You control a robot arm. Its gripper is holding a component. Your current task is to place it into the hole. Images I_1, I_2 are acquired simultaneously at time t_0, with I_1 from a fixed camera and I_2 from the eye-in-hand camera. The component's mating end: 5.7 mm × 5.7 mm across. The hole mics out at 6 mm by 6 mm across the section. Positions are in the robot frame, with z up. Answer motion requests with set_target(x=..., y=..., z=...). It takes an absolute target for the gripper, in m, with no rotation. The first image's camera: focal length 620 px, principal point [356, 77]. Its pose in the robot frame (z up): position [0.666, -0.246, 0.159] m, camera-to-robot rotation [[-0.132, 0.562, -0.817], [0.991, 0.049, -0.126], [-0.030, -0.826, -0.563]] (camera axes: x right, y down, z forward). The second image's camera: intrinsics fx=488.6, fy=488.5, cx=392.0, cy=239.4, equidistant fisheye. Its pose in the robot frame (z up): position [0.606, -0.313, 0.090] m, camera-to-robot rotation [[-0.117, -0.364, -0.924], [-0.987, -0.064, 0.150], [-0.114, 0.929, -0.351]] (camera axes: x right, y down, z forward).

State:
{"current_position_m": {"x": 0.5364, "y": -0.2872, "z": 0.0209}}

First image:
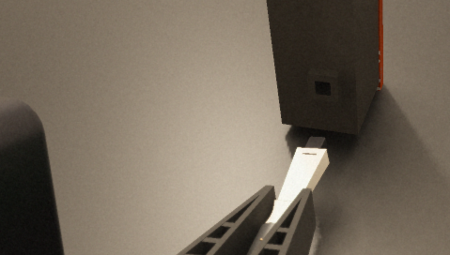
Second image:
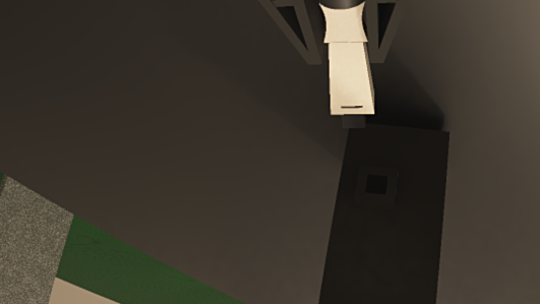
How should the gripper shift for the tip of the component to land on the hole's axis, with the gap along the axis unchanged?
set_target(x=0.5357, y=-0.2930, z=0.0264)
